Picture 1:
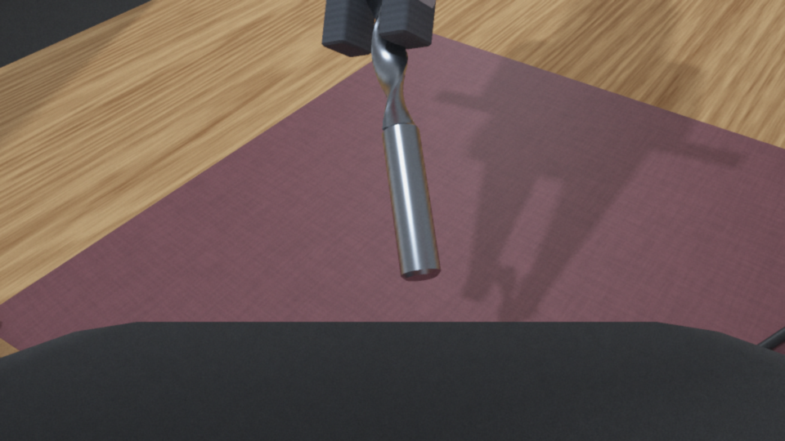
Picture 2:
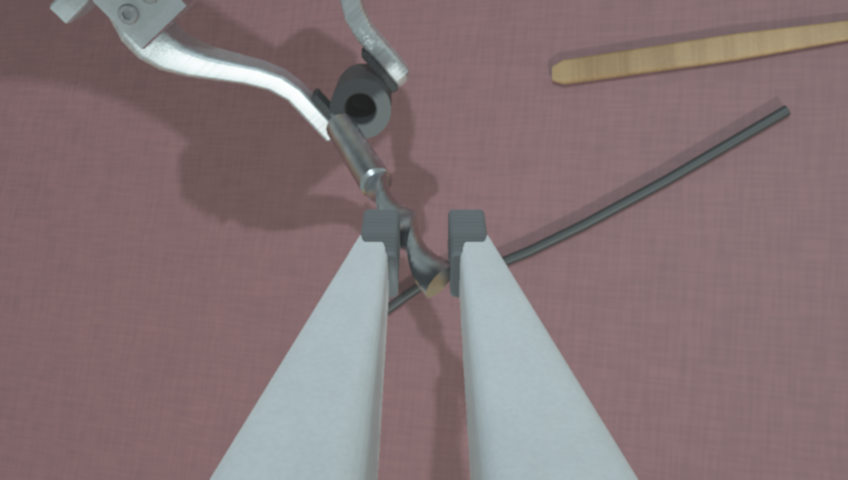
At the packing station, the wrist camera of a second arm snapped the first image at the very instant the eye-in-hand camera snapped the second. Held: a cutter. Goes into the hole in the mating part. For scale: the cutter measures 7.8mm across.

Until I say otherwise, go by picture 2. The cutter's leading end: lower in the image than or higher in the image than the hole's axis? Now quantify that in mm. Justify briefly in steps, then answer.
Leading end at (339, 126), hole at (360, 109)
Gap along the axis ≈ 12.1 mm
Pushed straight in, it lands at (343, 115)
Its miss has a component of 5.8 px down in the image
Scale that way ≈ 3.59 px/mm
Offset = 5.8 / 3.59 = 1.6 mm
Final answer: Lower, 1.6 mm
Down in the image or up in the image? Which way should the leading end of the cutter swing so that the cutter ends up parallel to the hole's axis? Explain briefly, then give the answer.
Leading end at (339, 126)
50 mm back along its center line: (404, 227)
If it were straight, that would be at (321, 190)
The difference has a component of 44.7 px down in the image
At about 4.57 px/mm, that's 44.7 / 4.57 = 9.8 mm
Its tail end leans asin(9.8 / 50) = 11° that way, so its leading end points up in the image
Final answer: Down
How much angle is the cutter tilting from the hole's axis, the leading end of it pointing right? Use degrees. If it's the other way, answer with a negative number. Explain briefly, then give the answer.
Leading end at (339, 126)
50 mm back along its center line: (404, 227)
If it were straight, that would be at (321, 190)
The difference has a component of 80.5 px right
At about 4.89 px/mm, that's 80.5 / 4.89 = 16.5 mm
Its tail end leans asin(16.5 / 50) = 19° that way, so its leading end points left
Final answer: -19
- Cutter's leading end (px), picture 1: (421, 277)
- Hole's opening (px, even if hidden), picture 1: (396, 337)
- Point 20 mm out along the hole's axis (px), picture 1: (396, 235)
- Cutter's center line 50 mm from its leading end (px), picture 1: (389, 51)
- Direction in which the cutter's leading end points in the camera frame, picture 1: [0.13, 0.95, -0.30]
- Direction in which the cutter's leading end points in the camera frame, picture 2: [-0.36, -0.54, 0.76]
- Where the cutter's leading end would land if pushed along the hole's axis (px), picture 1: (421, 339)
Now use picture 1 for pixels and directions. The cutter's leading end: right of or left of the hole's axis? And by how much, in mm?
Right, 4.8 mm
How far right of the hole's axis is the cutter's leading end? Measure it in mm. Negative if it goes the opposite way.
4.8
